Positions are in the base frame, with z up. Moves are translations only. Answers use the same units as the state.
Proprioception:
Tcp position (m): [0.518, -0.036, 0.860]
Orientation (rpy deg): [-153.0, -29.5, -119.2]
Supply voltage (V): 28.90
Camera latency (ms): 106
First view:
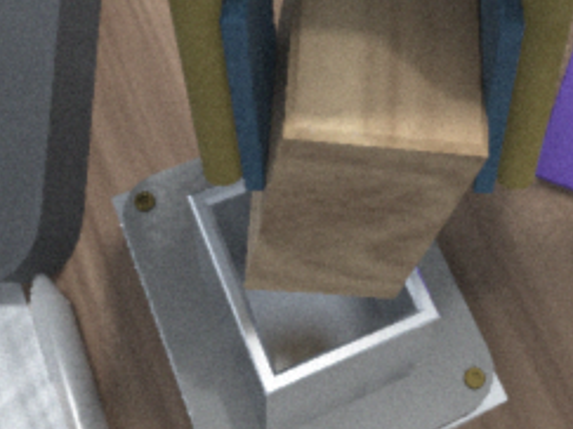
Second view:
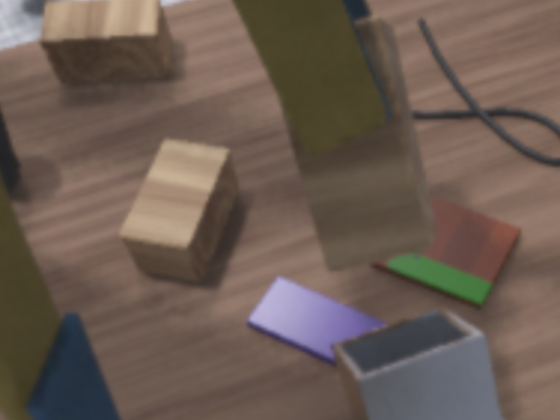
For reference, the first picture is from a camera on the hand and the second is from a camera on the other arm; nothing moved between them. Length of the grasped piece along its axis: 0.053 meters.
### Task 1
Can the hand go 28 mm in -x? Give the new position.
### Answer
[0.490, -0.036, 0.860]
